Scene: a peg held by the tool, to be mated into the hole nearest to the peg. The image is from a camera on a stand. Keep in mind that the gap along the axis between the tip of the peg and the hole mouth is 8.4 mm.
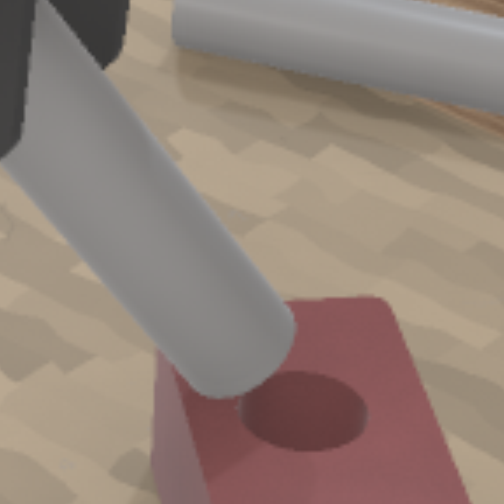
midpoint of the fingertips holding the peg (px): [30, 110]
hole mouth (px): [303, 410]
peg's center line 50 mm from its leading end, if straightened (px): [258, 110]
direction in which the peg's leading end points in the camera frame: [0.44, 0.53, 0.72]
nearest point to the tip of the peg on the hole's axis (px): [306, 373]
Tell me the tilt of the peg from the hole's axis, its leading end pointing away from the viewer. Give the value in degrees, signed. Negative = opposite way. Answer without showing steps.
15.1
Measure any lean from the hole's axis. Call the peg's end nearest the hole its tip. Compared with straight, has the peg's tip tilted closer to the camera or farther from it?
Farther from the camera.
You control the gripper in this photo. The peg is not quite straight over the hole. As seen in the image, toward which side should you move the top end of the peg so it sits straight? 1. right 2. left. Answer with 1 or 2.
1
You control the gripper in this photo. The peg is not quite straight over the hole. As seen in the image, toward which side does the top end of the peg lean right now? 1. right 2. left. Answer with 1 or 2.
2
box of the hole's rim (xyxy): [237, 371, 368, 451]
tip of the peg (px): [240, 346]
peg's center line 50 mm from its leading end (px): [97, 174]
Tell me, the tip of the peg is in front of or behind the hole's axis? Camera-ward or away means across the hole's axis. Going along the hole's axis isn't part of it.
behind
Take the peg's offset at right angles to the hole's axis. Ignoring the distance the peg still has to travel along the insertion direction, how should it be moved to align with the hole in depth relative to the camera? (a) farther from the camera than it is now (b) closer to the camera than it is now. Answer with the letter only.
b
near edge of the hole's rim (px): [300, 451]
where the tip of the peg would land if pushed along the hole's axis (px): [237, 383]
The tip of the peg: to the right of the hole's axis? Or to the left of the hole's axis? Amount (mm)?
left, 12.6 mm
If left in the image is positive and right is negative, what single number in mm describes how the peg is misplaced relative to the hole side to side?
+12.6 mm
